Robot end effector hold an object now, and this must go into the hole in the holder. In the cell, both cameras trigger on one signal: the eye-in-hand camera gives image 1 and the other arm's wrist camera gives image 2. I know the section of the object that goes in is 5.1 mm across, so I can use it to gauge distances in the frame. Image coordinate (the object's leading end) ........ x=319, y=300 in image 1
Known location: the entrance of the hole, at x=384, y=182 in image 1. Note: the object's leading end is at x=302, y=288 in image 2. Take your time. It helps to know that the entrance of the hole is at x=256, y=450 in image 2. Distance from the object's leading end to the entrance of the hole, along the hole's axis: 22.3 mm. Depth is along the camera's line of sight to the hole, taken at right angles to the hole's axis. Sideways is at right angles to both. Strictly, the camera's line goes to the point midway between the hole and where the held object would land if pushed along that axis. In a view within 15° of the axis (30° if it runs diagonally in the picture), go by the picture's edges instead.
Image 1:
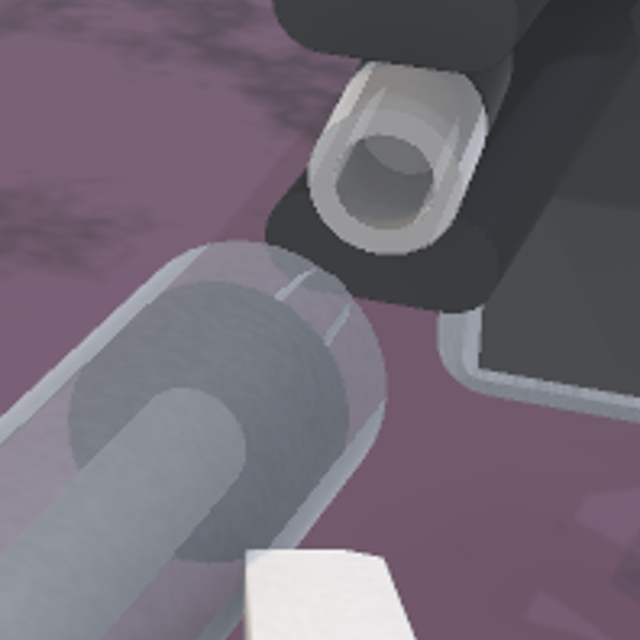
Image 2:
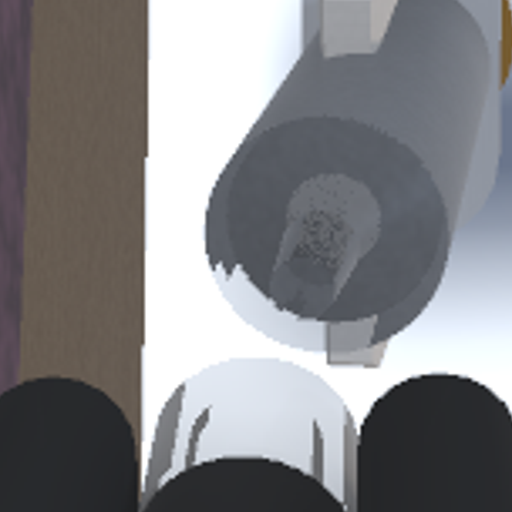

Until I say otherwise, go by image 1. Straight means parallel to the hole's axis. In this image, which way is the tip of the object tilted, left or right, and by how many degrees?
Right, 8 degrees
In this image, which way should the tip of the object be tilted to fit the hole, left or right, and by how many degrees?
Left, 8 degrees
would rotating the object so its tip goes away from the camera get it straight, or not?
no
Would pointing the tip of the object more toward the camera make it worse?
No
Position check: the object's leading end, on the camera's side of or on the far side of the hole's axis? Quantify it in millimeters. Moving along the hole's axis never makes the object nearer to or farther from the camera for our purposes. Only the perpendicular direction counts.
camera's side, 1.7 mm
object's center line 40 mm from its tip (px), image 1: x=75, y=569
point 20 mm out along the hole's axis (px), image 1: x=324, y=311
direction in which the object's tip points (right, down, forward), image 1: [0.35, -0.45, 0.82]
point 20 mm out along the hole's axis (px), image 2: x=270, y=304
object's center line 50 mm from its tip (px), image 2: x=377, y=121
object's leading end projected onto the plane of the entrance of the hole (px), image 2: x=291, y=448
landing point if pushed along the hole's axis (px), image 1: x=386, y=158
